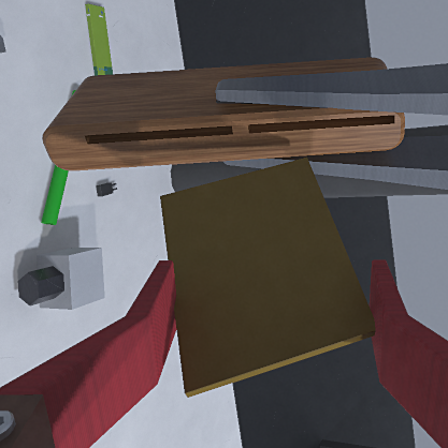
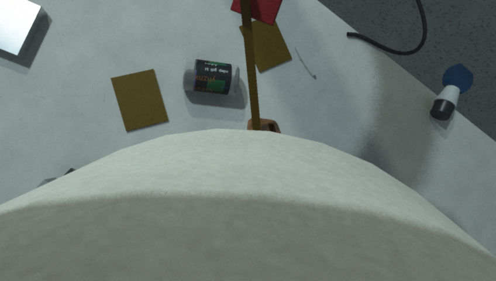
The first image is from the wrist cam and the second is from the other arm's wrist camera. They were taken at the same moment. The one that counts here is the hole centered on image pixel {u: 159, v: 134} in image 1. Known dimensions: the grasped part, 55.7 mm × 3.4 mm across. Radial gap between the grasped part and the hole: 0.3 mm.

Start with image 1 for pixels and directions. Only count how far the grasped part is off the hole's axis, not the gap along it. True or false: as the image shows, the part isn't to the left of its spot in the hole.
True
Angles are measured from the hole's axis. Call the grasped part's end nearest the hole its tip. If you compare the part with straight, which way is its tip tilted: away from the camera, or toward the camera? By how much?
Toward the camera, 6 degrees
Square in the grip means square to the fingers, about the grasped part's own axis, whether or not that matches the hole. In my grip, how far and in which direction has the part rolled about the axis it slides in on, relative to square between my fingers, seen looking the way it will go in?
4° counterclockwise
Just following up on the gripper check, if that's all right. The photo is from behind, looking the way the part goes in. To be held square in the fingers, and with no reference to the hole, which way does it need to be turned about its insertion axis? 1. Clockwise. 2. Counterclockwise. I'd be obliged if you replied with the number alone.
1
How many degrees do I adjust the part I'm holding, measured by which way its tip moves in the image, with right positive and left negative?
18°
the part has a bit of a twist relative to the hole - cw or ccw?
ccw
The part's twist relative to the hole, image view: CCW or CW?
CCW
